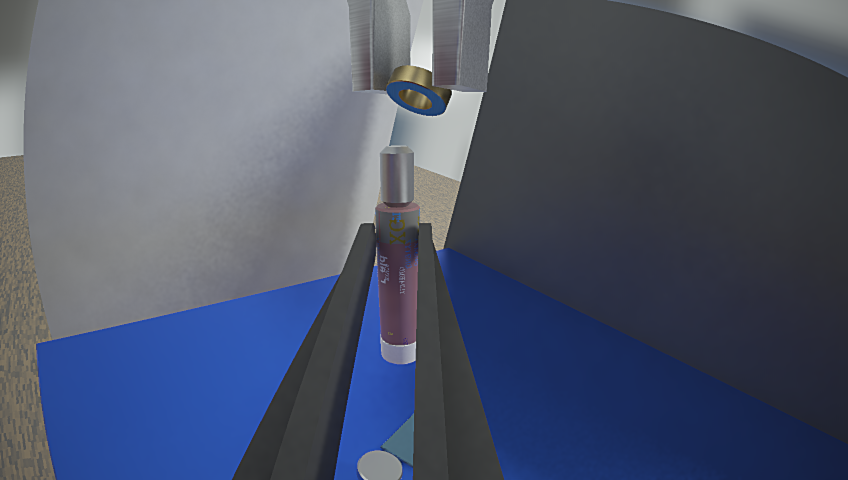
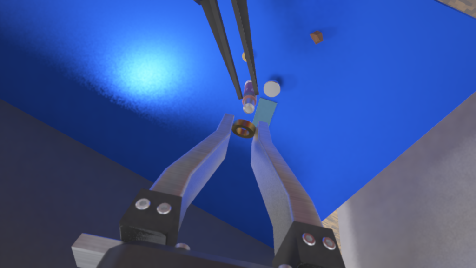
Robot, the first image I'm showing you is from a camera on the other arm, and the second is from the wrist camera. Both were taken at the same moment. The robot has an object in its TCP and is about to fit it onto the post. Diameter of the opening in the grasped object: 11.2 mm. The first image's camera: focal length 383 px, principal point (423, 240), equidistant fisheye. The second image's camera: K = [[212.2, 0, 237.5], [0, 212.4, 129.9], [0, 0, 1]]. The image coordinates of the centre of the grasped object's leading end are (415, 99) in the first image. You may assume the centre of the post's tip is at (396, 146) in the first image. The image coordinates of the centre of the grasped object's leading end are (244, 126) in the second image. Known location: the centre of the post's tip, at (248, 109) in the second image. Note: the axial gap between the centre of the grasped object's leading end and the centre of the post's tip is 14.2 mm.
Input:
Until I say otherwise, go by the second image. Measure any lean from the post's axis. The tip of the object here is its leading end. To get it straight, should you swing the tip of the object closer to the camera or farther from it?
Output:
farther
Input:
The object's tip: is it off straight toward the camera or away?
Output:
Toward, by 30°.
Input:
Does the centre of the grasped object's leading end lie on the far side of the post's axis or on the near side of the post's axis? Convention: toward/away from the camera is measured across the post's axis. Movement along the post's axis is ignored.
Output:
far side
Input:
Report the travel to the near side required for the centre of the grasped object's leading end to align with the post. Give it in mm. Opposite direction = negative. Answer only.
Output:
9.5
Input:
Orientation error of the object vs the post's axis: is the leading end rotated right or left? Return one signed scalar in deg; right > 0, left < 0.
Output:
11
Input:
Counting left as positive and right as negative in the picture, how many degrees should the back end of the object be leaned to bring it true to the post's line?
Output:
-11°
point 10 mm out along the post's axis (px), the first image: (396, 112)
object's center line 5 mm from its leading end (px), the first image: (420, 86)
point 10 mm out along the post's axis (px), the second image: (248, 114)
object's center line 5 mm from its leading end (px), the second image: (243, 130)
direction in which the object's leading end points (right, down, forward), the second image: [0.29, -0.82, 0.50]
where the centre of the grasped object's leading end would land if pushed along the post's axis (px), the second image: (245, 118)
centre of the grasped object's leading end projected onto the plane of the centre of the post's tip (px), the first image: (415, 144)
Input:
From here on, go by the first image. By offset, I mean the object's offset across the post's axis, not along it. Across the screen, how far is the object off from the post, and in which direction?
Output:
5.6 mm to the right
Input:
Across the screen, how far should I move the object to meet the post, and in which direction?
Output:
5.6 mm to the left
